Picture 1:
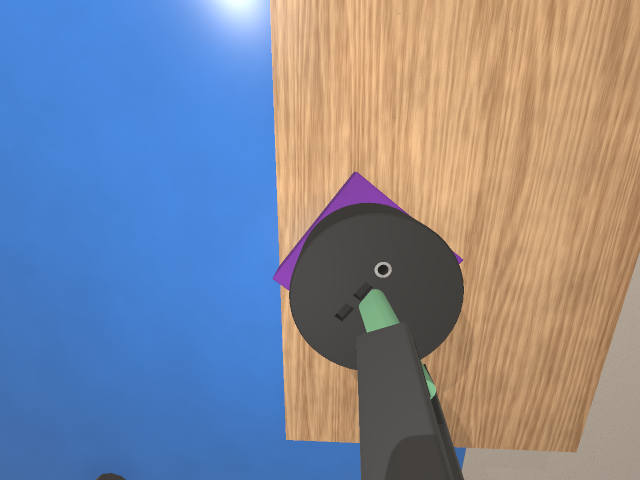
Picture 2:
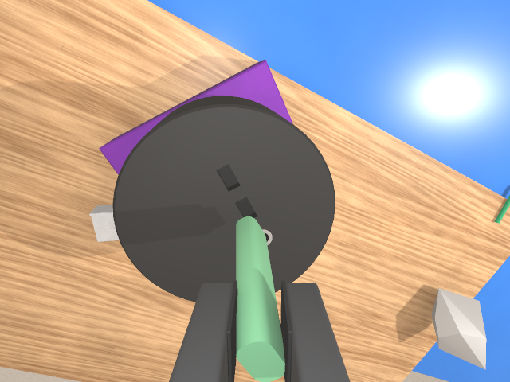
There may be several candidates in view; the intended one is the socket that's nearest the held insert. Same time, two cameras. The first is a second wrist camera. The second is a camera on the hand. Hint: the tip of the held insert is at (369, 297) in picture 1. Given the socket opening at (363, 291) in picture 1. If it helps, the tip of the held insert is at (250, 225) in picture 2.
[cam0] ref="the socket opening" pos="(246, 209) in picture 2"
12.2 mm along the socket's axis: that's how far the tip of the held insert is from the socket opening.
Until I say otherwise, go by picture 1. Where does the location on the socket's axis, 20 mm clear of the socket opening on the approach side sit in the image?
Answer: (366, 306)
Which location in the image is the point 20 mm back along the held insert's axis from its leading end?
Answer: (377, 315)
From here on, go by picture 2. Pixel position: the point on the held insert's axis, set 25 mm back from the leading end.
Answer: (253, 256)
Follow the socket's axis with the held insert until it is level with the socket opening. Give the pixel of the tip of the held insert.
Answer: (248, 215)
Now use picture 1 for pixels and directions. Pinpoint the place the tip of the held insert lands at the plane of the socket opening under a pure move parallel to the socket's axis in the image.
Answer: (367, 288)
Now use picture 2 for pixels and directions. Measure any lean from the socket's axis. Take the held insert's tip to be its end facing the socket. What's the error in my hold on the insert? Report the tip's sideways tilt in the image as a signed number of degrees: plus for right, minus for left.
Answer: 4.3°
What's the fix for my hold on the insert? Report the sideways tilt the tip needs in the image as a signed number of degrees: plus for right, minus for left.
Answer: -4.3°
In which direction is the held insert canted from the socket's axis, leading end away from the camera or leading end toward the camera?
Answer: toward
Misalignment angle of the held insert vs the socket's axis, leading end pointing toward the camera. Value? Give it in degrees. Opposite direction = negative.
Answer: 2.8
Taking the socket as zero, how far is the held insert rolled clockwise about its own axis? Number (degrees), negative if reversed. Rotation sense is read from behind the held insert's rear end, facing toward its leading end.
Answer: -2.0
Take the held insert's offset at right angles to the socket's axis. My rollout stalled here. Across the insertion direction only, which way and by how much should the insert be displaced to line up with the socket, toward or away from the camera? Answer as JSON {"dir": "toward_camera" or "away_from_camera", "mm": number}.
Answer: {"dir": "toward_camera", "mm": 3.4}
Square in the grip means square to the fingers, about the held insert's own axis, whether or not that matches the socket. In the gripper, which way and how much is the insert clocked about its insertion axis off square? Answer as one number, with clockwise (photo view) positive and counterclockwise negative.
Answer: -27.4°
